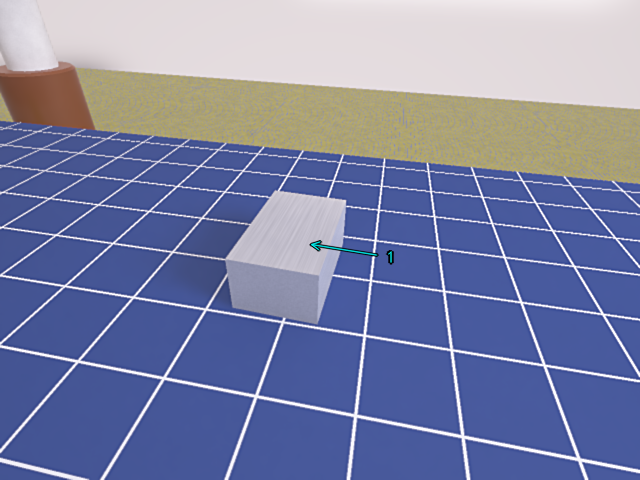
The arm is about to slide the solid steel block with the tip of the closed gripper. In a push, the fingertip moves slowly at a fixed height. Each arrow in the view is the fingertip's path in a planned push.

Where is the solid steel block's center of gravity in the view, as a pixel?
[293, 249]
